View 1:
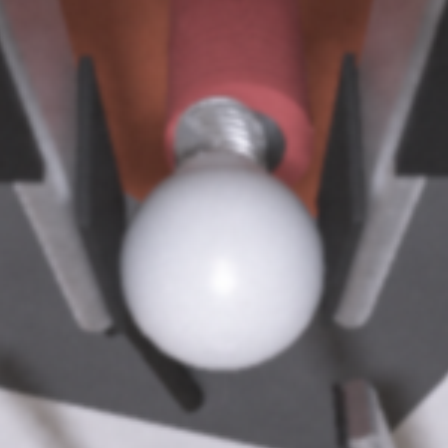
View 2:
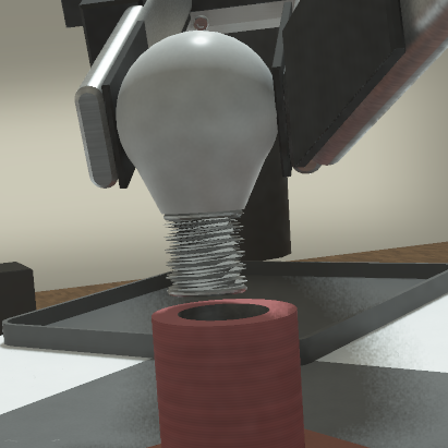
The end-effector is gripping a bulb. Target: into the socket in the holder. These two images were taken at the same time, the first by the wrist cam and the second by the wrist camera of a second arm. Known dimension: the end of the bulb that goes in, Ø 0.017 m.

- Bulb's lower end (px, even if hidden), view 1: (219, 134)
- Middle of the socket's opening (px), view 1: (239, 147)
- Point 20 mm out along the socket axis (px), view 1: (242, 218)
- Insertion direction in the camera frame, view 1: [-0.03, -0.81, 0.58]
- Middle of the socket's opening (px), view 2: (223, 311)
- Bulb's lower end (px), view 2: (207, 292)
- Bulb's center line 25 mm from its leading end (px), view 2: (200, 173)
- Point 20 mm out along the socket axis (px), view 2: (216, 213)
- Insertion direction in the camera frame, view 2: [0.09, 0.99, 0.12]
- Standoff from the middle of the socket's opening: 3 mm
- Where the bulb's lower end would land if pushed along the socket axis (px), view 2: (208, 307)
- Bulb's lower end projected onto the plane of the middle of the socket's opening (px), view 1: (219, 123)
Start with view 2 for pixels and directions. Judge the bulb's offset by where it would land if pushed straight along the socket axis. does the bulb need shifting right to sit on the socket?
yes
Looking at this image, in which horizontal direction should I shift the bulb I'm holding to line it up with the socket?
To the right.
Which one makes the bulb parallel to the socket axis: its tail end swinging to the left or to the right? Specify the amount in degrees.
1° left
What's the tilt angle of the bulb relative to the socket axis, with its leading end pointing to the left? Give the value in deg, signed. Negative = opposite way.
+1
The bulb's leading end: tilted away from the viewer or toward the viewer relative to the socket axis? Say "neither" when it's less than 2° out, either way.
Toward
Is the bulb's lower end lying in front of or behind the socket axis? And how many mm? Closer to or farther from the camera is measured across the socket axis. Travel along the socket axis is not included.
6 mm behind
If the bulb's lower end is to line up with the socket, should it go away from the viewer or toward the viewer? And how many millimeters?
6 mm toward
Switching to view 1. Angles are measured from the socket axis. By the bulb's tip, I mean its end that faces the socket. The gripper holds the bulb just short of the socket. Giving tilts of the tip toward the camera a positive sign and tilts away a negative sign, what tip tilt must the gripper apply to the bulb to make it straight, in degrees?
+4°
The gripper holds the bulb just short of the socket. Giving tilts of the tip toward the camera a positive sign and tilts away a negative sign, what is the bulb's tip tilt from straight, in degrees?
-4°
